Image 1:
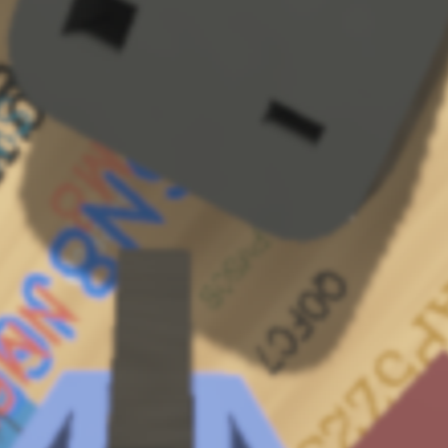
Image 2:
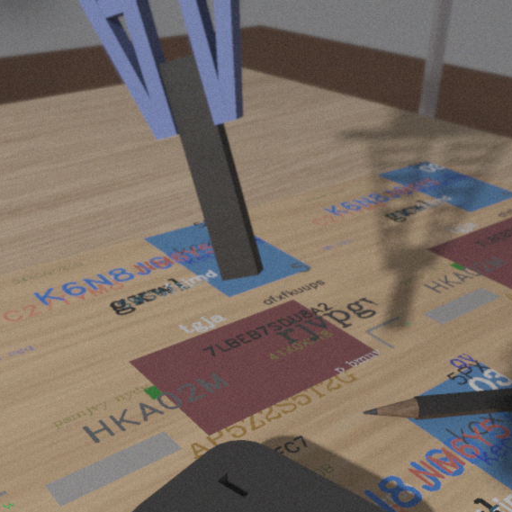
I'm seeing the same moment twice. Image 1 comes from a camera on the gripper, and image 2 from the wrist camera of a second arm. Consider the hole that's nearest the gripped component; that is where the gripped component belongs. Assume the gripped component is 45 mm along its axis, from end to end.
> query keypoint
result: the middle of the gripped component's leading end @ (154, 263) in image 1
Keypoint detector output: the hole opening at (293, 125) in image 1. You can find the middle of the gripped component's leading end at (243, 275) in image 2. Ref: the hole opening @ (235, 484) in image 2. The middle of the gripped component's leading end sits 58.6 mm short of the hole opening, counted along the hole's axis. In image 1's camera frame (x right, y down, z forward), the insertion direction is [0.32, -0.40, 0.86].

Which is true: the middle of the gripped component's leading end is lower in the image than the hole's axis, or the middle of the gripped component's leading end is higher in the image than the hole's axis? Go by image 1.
lower
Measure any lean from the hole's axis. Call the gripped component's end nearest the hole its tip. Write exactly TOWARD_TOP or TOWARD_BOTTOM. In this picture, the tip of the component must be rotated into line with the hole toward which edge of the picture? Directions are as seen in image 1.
TOWARD_BOTTOM
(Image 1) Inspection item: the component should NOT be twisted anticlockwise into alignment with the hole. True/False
True
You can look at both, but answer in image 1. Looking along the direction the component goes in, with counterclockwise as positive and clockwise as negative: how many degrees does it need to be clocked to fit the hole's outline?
-20.2°
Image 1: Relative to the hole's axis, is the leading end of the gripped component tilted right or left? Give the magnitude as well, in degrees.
19.3° left
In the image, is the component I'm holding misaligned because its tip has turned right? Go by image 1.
No
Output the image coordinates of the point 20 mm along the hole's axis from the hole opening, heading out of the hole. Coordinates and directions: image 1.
(252, 157)
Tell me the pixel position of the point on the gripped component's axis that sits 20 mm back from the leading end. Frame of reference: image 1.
(152, 343)
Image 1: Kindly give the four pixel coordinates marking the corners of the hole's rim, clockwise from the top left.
(271, 98), (326, 126), (314, 152), (260, 123)
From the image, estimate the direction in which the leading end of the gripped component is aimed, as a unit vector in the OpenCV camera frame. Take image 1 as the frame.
[-0.01, -0.54, 0.84]
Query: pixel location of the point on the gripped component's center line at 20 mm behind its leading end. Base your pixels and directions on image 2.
(217, 184)
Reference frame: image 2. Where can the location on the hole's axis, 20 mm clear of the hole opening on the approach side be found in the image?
(236, 423)
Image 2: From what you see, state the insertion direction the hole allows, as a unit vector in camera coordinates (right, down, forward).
[-0.04, 0.85, 0.52]
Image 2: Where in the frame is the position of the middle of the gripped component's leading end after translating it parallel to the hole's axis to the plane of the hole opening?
(239, 475)
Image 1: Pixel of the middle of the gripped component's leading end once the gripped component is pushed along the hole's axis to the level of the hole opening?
(292, 147)
